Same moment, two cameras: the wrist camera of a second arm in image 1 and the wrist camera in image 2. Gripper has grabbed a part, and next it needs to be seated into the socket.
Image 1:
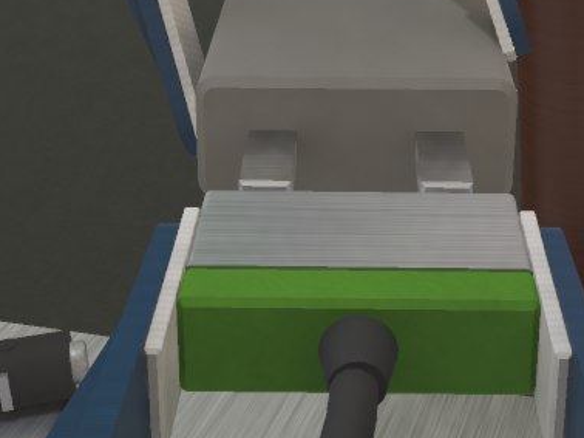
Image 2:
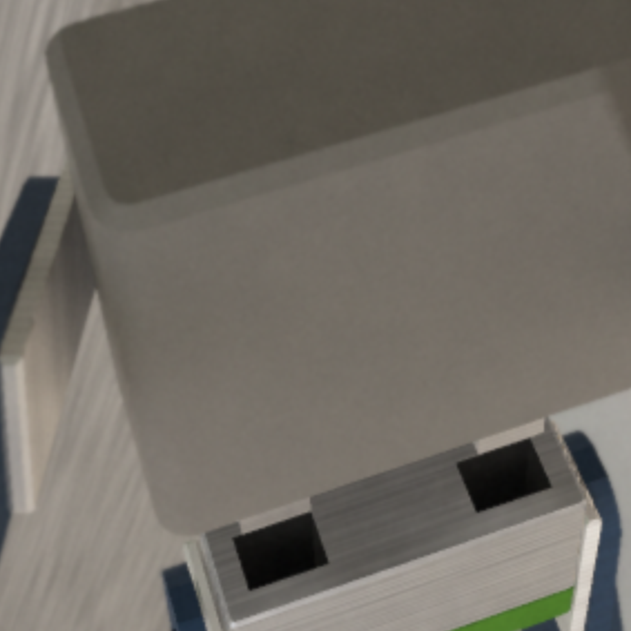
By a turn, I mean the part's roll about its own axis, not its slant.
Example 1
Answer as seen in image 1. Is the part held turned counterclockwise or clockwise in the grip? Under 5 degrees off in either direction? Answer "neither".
Clockwise
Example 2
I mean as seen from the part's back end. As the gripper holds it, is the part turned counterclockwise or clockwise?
Counterclockwise
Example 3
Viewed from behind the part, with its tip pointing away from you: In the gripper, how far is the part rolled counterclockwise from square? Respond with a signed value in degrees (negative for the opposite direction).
+20
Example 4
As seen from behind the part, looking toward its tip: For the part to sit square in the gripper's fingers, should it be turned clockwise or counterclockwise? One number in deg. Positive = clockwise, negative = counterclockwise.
+20
